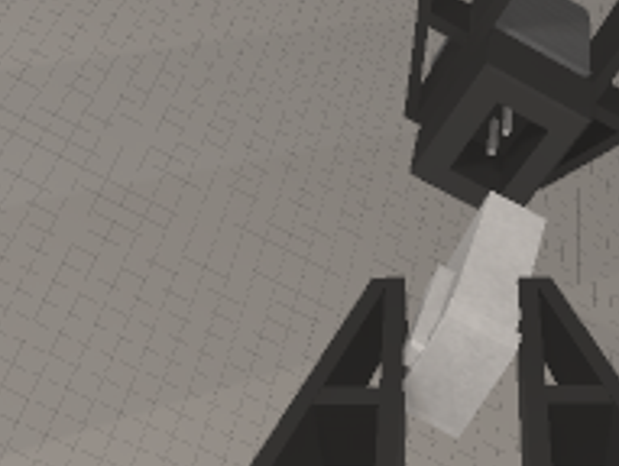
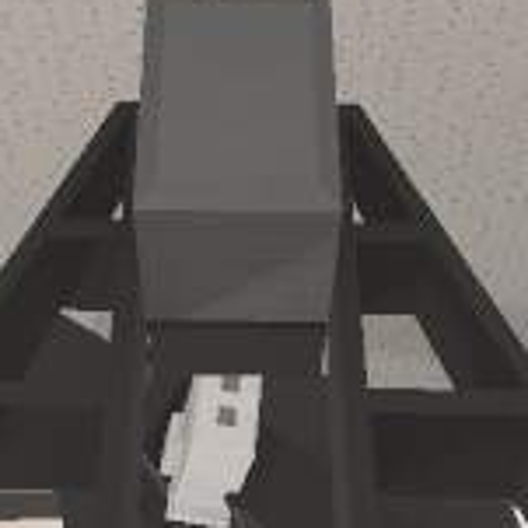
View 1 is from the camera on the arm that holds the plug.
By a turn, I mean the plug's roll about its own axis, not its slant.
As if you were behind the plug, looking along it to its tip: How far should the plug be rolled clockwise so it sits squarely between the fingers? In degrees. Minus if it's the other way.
-26

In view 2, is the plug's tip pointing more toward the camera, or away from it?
Toward
